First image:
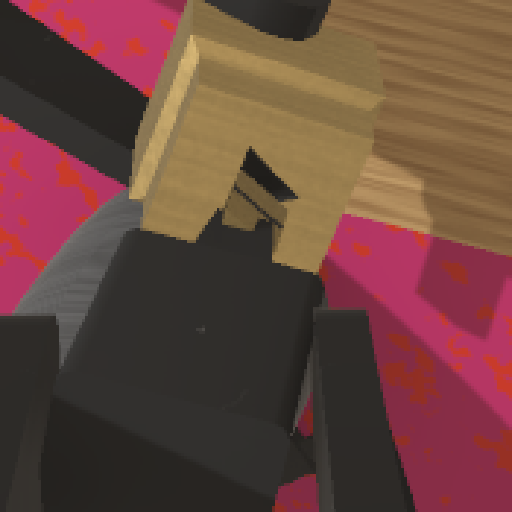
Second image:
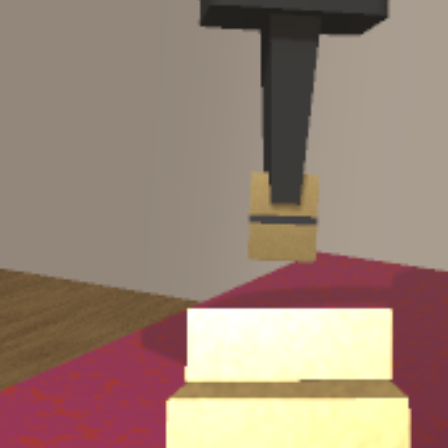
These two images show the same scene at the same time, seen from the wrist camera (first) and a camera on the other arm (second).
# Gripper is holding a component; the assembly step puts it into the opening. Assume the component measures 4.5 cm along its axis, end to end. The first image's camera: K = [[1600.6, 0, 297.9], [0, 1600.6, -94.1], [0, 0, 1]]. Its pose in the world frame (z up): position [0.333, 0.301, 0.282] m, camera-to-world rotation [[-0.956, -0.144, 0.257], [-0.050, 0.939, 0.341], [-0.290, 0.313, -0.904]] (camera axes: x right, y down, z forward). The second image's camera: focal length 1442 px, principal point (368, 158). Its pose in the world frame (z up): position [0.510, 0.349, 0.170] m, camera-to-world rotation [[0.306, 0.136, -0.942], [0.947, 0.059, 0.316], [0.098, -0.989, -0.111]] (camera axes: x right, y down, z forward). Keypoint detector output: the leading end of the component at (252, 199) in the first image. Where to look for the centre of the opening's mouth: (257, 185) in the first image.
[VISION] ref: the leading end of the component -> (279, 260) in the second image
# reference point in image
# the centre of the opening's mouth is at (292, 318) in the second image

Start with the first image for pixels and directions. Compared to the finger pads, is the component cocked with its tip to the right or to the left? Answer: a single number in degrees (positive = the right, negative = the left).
10

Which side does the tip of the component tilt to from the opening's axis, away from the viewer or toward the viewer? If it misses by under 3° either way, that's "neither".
neither

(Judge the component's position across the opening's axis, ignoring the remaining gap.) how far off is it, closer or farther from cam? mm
closer, 2 mm

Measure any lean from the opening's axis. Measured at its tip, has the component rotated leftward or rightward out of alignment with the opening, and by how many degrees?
Rightward, 10°

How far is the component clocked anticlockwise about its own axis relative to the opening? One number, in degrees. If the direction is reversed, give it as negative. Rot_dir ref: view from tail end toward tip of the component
9
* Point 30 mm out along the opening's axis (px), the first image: (262, 355)
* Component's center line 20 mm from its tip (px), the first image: (216, 307)
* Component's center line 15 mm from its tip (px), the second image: (286, 107)
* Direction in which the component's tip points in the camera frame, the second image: [-0.04, 1.00, -0.03]
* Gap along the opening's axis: 6 mm
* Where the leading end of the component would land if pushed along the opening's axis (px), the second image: (279, 317)
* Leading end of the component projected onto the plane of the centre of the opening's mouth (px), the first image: (251, 172)
